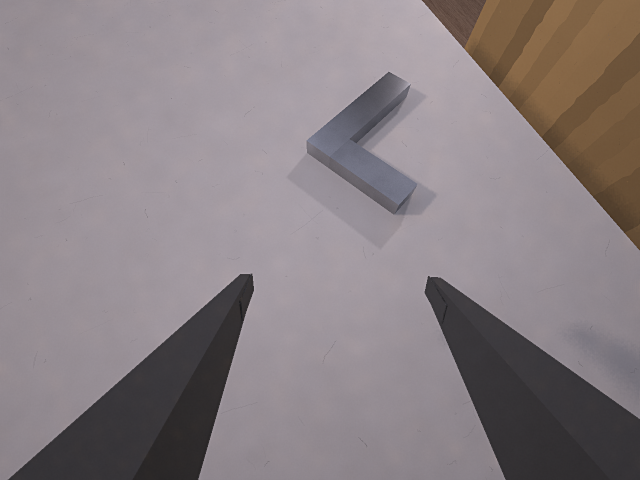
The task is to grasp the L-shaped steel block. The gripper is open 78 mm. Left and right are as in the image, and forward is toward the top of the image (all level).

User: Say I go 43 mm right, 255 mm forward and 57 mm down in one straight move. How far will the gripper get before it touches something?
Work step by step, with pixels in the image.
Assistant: Path of the gripper's tip: (339, 283) to (370, 52)
Height above the table: 91 mm to 33 mm
Nothing is in the way.
Answer: All the way
